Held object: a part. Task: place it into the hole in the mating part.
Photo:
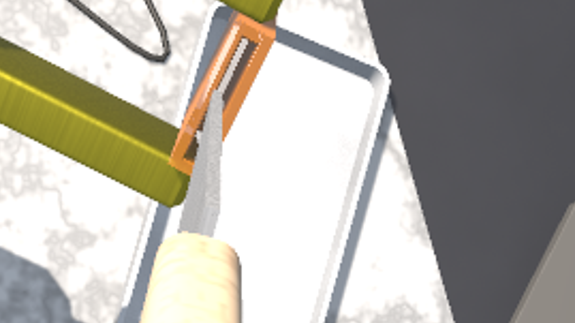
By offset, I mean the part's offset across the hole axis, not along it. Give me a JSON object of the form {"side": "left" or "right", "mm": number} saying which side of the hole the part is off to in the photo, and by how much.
{"side": "left", "mm": 2.8}

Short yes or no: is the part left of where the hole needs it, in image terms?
Yes

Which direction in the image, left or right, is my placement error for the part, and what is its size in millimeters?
Left, 2.8 mm

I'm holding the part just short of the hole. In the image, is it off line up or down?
down

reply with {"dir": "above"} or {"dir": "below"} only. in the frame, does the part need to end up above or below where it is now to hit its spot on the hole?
{"dir": "above"}

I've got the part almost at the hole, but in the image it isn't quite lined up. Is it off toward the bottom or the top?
bottom

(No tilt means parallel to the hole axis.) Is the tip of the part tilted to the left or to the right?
The tip is tilted to the left.

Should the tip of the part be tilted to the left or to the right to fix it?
The tip should be tilted to the right.

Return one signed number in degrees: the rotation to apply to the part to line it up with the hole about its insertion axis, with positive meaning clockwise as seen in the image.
12

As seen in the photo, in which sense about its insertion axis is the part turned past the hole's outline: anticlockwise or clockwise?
anticlockwise
